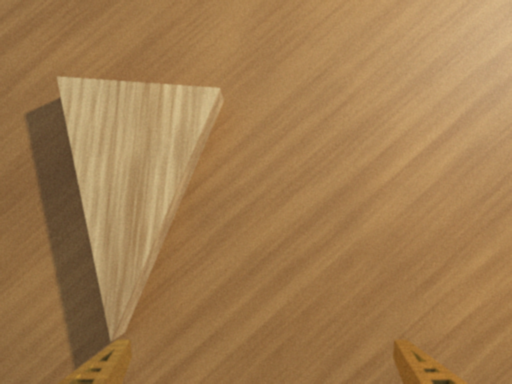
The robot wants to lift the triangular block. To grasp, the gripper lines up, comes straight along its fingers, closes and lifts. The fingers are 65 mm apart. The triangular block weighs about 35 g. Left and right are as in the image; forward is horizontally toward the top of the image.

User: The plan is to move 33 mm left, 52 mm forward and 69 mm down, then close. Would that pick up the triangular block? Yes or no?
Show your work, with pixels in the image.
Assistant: Open fingertips: (102, 178) and (261, 177)
Their height above the table: 8 mm
Way in: a finger hits the triangular block at (94, 190).
Answer: No
